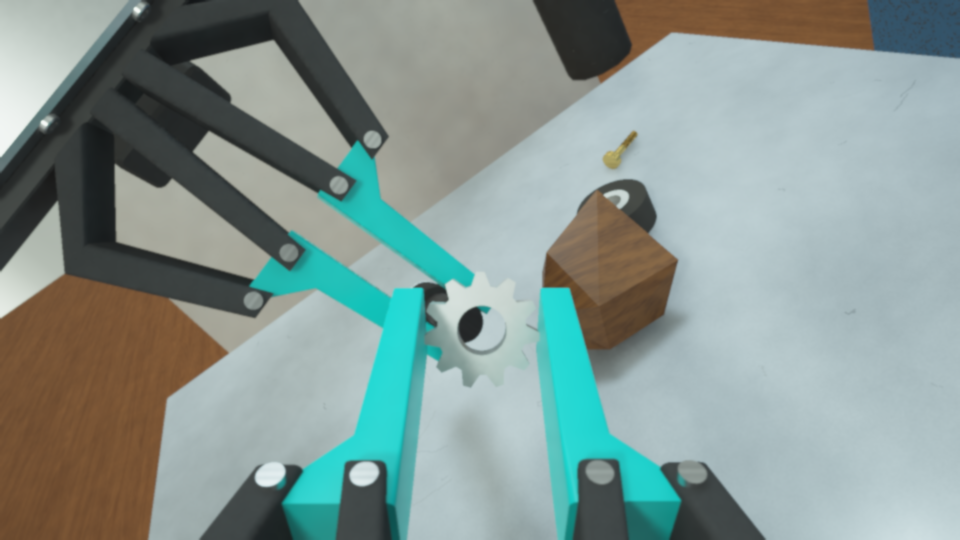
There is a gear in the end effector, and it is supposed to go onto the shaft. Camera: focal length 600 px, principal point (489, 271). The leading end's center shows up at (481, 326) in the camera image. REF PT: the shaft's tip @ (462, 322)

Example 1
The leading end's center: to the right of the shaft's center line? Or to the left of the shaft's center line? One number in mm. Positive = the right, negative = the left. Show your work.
Leading end at (481, 326), shaft at (462, 322)
Gap along the axis ≈ 14.0 mm
Pushed straight on, it lands at (472, 321)
Its miss has a component of 9.7 px to the right
Scale that way ≈ 3.54 px/mm
Offset = 9.7 / 3.54 = 2.7 mm
Answer: 2.7

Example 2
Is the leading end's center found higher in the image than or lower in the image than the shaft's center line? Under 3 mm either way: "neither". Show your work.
Leading end at (481, 326), shaft at (462, 322)
Gap along the axis ≈ 14.0 mm
Pushed straight on, it lands at (472, 321)
Its miss has a component of 0.2 px toward the top of the picture
Scale that way ≈ 3.58 px/mm
Offset = 0.2 / 3.58 = 0.1 mm
Answer: neither

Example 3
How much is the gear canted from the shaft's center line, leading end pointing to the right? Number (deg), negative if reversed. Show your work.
Leading end at (481, 326)
10 mm back along its center line: (481, 331)
If it were straight, that would be at (489, 330)
The difference has a component of 7.6 px to the left
At about 4.09 px/mm, that's 7.6 / 4.09 = 1.9 mm
Its back end leans asin(1.9 / 10) = 11° that way, so its leading end points to the right
Answer: 11
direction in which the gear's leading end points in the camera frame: [-0.01, -0.01, 1.00]
